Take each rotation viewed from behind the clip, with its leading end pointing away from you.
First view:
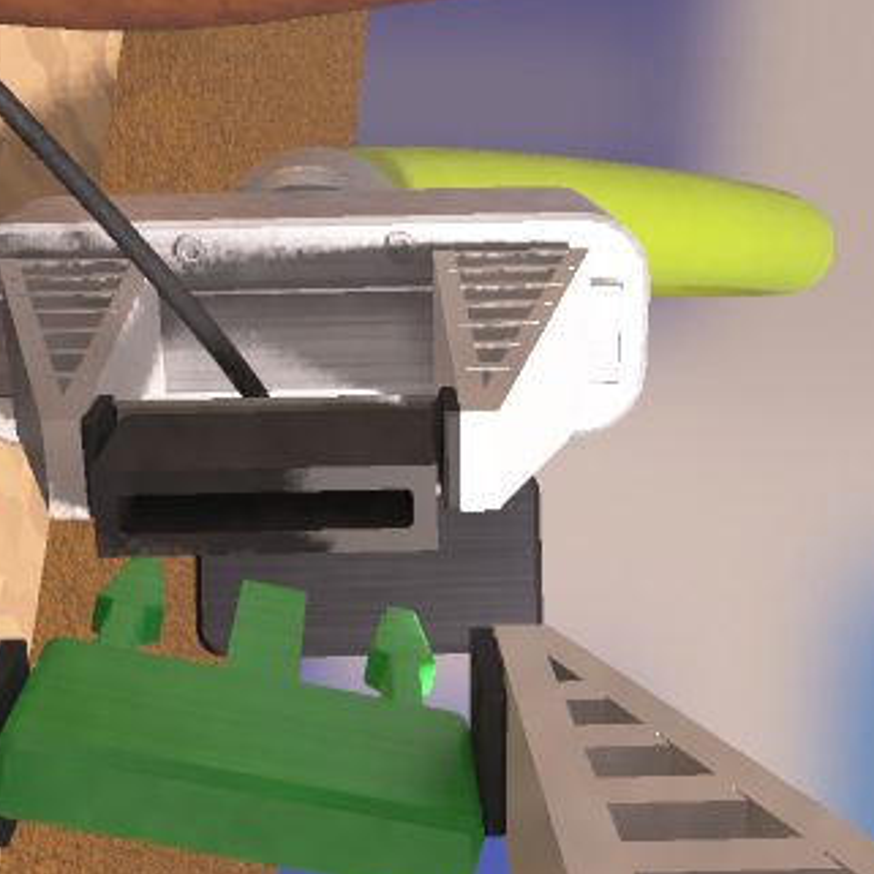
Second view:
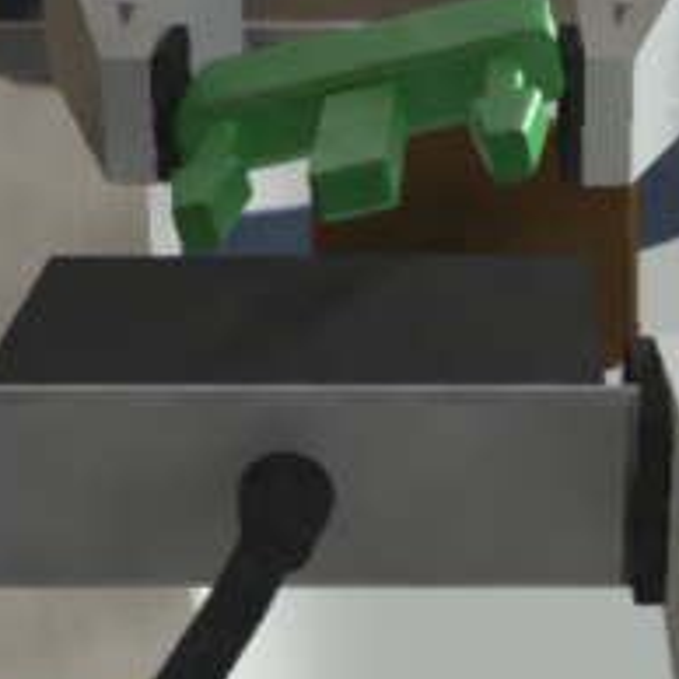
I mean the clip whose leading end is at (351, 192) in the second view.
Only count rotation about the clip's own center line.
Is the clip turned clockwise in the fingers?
Yes
